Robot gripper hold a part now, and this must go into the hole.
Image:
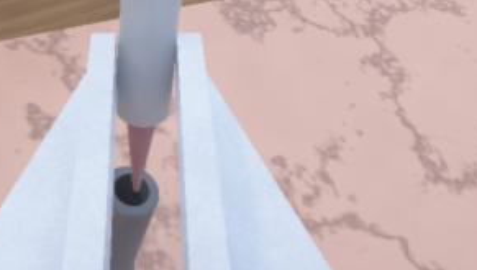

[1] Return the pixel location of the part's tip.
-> (136, 189)
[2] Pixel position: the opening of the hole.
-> (131, 189)
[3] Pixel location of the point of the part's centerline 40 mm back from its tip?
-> (147, 47)
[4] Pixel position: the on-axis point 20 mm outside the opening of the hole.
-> (151, 135)
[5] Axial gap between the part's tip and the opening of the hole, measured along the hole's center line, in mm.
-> 1 mm
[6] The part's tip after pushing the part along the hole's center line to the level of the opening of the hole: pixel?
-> (135, 190)
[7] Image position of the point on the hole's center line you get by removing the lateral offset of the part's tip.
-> (132, 188)
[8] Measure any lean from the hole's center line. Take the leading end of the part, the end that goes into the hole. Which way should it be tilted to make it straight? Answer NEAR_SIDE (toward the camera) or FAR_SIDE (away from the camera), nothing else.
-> FAR_SIDE
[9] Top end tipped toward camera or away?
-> away
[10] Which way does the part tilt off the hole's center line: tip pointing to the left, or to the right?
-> right
